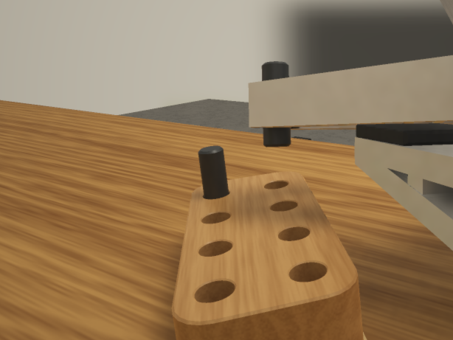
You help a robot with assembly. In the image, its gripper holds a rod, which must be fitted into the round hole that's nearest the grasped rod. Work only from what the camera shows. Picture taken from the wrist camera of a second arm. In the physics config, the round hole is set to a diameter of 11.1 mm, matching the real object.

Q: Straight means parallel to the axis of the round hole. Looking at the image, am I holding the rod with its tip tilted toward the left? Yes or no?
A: Yes
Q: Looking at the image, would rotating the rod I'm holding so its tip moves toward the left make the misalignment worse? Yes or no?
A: Yes
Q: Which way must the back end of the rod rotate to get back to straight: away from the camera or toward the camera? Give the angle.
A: Toward the camera, 15.6°
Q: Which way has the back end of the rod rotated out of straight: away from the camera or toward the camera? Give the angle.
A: Away from the camera, 15.6°
